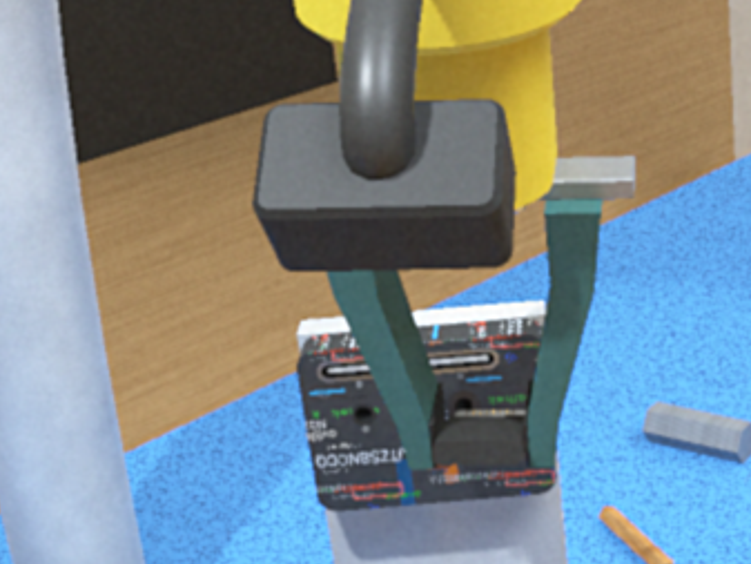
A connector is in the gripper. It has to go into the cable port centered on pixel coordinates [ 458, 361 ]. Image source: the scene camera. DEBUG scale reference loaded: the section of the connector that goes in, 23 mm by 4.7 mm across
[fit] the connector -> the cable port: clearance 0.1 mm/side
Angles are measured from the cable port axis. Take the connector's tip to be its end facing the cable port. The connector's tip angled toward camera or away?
away

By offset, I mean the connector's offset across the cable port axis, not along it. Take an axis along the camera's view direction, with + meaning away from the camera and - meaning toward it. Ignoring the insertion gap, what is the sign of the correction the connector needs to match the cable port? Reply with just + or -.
-

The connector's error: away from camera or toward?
Away from the camera.

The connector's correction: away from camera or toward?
Toward the camera.

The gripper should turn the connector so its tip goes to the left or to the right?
So the tip goes to the left.

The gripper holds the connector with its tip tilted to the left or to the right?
The tip is tilted to the right.

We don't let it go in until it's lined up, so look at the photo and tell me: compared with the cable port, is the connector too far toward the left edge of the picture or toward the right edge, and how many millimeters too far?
Toward the right edge, 11.4 mm

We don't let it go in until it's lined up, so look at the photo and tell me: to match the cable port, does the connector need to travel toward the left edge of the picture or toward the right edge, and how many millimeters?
Toward the left edge, 11.4 mm
